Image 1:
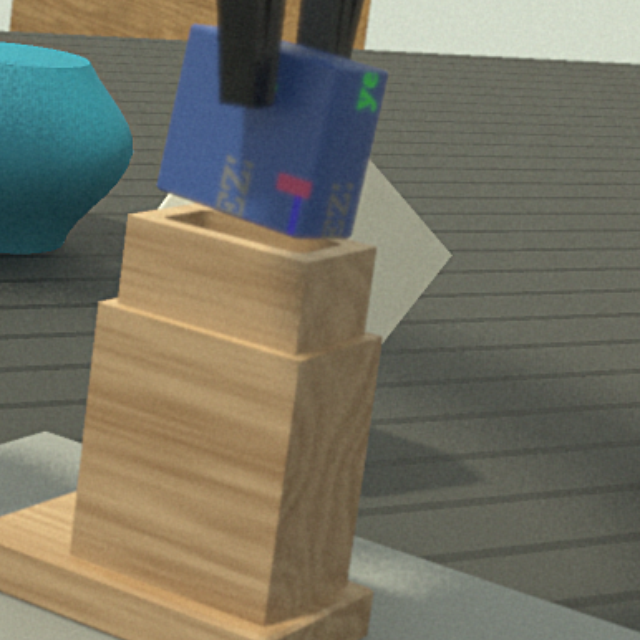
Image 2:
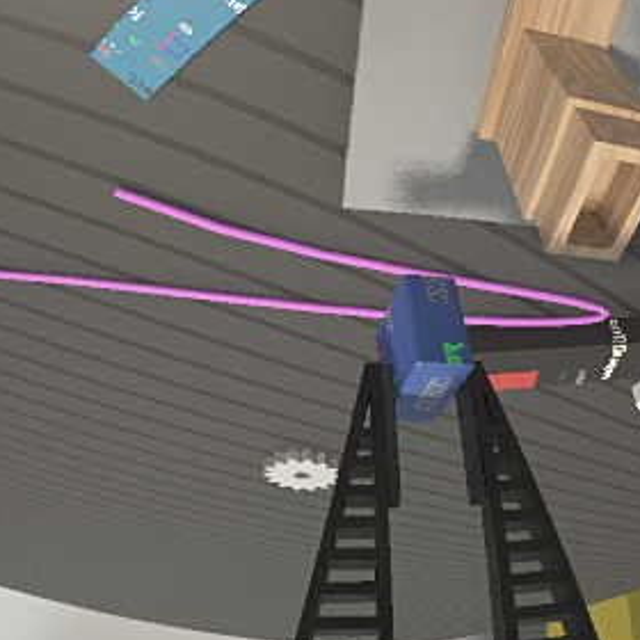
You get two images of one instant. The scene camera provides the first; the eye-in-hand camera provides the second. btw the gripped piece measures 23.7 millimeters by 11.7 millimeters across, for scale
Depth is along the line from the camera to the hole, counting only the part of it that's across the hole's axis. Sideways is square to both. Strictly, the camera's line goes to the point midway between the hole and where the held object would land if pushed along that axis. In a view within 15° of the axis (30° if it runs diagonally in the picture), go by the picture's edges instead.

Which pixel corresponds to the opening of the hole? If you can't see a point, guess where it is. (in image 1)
[252, 230]
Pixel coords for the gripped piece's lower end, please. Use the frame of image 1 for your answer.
[252, 213]
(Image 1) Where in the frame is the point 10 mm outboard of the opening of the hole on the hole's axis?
[261, 164]
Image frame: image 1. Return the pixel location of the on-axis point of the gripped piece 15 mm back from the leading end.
[278, 96]
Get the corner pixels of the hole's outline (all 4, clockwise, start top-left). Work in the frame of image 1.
[159, 217], [208, 208], [346, 244], [300, 254]
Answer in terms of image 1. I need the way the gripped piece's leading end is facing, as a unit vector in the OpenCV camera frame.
[-0.22, 0.96, 0.15]
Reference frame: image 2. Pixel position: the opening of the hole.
[608, 206]
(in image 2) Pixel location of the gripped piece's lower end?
[413, 309]
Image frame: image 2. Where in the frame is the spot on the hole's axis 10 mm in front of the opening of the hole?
[622, 237]
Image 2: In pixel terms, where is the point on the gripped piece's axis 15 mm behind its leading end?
[422, 368]
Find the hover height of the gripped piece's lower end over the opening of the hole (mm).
12.3
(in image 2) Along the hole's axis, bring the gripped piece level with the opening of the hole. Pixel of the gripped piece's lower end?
[409, 269]
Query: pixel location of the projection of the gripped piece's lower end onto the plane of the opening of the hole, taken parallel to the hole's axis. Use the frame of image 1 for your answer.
[240, 308]
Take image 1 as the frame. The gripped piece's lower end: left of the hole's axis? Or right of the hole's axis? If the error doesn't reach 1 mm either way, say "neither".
neither
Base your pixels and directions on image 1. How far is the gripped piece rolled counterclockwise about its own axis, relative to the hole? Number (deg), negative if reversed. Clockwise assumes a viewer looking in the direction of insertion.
-6
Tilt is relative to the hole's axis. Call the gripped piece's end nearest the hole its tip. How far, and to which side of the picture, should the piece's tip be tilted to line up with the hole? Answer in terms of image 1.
5° to the right
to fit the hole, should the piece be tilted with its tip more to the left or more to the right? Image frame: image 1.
right
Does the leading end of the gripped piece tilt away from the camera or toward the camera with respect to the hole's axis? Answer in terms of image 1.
Toward
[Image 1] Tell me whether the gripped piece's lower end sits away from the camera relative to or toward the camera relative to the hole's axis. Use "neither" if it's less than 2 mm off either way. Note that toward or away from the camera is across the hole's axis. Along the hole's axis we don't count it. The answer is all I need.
Toward
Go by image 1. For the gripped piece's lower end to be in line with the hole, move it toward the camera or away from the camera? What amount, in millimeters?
47.9 mm away
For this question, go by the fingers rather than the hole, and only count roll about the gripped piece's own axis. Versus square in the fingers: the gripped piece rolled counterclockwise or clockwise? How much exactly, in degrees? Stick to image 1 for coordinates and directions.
11° clockwise
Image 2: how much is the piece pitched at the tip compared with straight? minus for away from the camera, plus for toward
+5°
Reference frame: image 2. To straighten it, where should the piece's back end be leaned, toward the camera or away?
It should be leaned toward the camera.
